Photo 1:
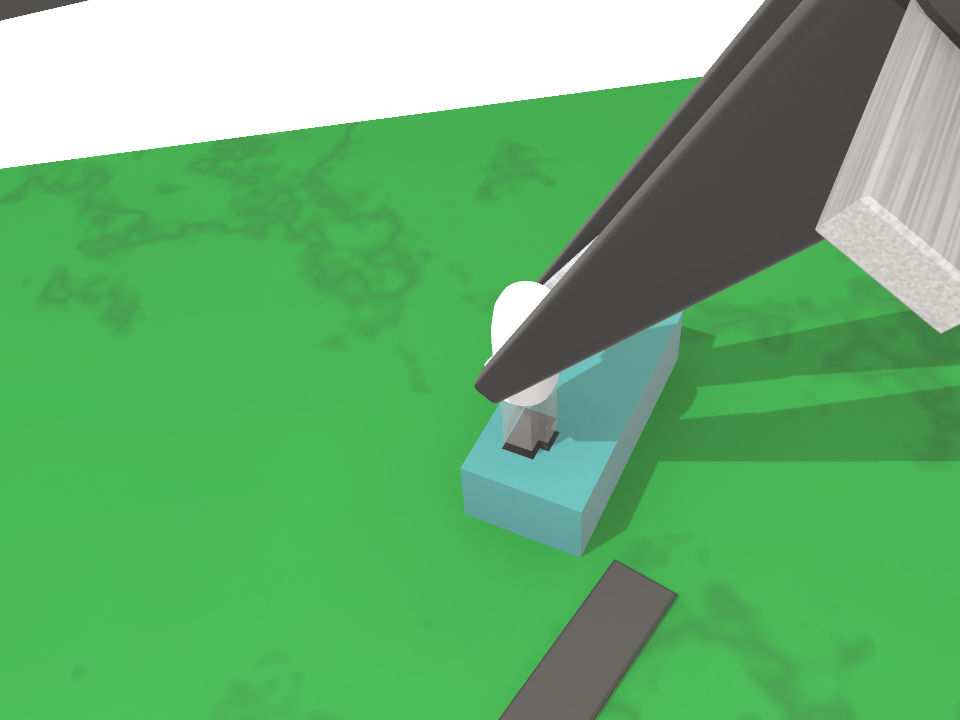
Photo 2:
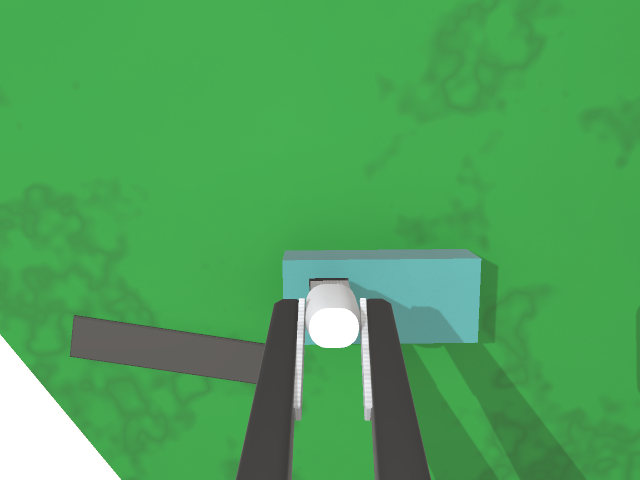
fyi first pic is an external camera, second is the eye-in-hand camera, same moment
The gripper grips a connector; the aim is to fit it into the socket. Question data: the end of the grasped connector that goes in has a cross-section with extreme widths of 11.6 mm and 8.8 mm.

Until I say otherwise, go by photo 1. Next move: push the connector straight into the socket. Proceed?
Yes. It's lined up and straight, so push it straight in.
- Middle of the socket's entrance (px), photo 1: [529, 433]
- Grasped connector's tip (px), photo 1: [529, 427]
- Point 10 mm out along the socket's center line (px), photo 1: [528, 403]
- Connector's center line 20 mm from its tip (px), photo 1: [526, 364]
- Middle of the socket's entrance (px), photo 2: [328, 289]
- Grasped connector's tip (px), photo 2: [329, 290]
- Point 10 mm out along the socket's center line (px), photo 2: [329, 297]
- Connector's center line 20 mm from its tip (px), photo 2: [331, 308]
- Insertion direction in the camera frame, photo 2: [-0.02, -0.17, 0.99]
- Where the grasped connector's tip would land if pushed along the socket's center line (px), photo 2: [329, 289]
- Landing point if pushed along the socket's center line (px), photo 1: [529, 432]
